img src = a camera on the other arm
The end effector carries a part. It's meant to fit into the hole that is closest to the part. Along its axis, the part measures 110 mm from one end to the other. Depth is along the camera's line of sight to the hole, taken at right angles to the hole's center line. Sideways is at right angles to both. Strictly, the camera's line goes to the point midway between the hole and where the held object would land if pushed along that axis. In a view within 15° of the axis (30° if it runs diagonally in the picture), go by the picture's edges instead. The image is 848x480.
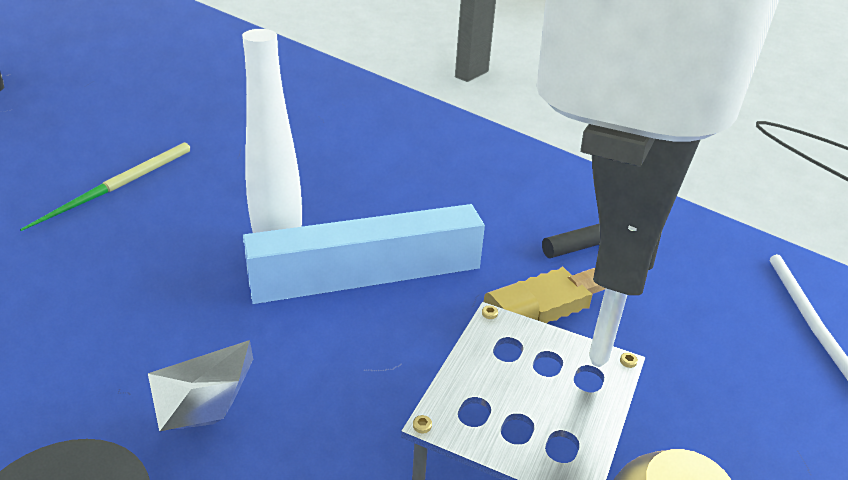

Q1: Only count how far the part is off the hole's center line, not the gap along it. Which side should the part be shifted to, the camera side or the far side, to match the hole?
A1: The camera side, 2.2 mm.
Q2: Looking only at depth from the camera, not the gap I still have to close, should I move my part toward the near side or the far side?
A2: Toward the near side.
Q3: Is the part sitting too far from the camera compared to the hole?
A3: Yes
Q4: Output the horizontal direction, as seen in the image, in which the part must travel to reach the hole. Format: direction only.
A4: left
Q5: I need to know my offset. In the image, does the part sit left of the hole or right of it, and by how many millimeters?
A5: Right of it, 1.5 mm
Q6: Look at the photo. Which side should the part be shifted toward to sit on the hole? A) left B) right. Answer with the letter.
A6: A
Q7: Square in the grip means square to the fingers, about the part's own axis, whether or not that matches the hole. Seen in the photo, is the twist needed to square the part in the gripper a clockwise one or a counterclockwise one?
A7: It's a clockwise twist.
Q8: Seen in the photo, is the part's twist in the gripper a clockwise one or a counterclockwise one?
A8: It's a counterclockwise twist.
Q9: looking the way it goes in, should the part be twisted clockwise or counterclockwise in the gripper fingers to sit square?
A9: clockwise
